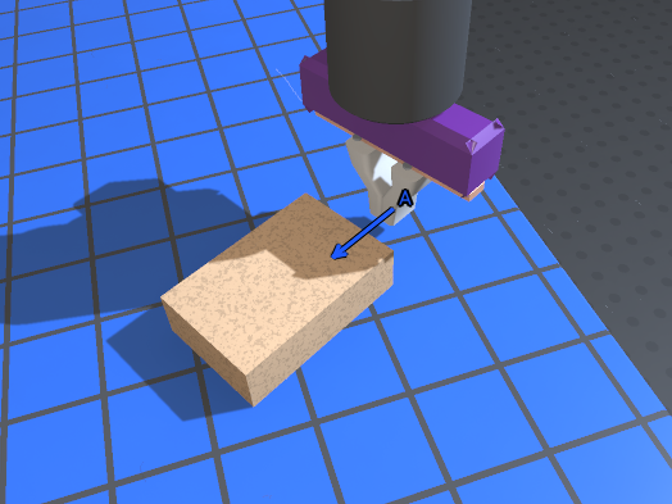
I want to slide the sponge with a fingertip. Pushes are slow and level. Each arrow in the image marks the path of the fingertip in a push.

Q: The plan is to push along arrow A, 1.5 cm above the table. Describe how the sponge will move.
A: It slides along with almost no turn.
